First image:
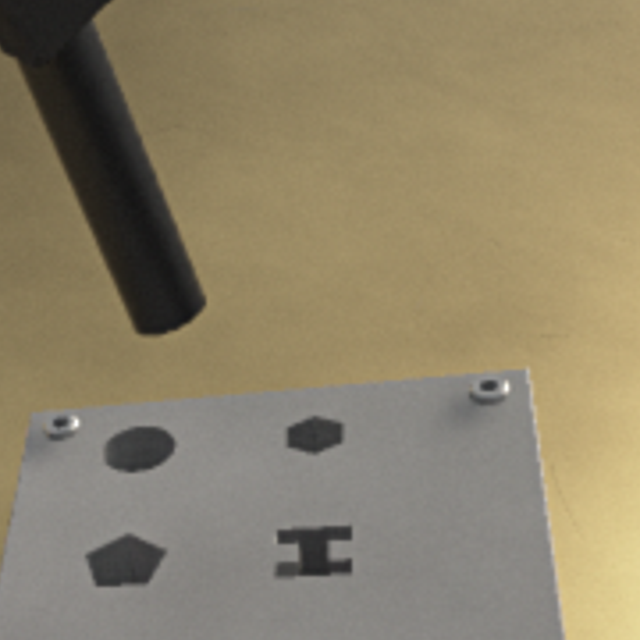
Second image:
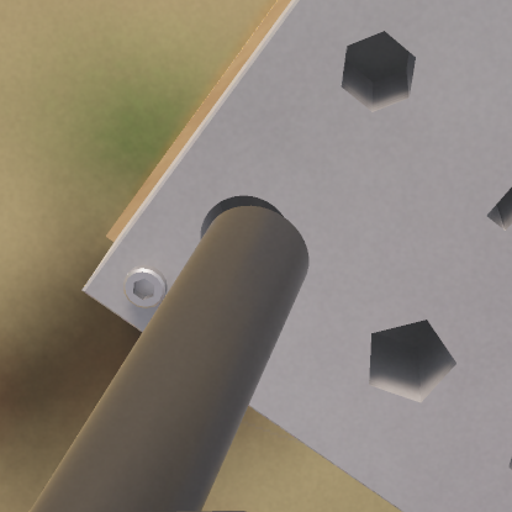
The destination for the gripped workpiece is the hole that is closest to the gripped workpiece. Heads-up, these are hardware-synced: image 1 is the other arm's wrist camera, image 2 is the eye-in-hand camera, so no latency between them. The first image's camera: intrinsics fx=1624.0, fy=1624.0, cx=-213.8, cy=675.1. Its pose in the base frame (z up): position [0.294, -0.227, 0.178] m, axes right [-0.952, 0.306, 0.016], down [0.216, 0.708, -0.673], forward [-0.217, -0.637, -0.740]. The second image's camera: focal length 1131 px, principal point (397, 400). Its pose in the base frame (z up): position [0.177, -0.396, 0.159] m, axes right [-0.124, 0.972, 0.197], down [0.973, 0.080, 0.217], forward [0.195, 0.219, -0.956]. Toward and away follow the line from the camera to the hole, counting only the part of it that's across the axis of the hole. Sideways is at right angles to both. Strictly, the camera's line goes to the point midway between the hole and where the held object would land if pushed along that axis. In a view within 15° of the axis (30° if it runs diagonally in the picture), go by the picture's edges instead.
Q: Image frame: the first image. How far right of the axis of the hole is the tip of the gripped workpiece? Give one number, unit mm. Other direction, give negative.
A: 6.9
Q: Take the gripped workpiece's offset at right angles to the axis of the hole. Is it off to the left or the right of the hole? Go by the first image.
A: right
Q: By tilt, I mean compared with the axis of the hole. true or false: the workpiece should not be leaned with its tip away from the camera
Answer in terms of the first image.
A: false
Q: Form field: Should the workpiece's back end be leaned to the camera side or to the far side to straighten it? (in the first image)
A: The back end should be leaned 3° to the camera side.
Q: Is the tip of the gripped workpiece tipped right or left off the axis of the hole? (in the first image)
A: Right
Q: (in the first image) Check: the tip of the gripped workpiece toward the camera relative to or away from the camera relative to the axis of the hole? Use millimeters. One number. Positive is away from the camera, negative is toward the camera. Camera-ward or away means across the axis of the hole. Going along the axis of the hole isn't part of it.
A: -0.3
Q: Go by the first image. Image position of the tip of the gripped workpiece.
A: (169, 312)
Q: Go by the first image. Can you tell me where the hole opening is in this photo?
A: (138, 448)
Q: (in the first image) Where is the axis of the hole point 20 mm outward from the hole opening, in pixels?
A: (120, 334)
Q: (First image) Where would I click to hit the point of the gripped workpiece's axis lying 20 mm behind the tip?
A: (115, 186)
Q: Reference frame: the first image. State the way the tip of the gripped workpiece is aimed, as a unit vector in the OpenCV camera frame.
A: [0.47, 0.69, 0.55]
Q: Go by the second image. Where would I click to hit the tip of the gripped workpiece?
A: (256, 254)
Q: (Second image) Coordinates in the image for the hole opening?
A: (246, 240)
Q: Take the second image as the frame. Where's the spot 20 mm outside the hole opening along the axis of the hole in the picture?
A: (224, 303)
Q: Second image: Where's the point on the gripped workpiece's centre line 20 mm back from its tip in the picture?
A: (194, 370)
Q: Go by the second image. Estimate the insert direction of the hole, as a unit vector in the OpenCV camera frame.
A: [-0.01, -0.44, 0.90]
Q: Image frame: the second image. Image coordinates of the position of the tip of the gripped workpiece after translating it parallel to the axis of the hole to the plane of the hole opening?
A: (275, 191)
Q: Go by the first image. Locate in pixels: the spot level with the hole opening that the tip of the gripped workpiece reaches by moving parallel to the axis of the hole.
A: (186, 441)
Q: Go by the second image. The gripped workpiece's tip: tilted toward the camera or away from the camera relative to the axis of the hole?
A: Toward
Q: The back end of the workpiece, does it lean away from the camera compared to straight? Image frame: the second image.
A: Yes
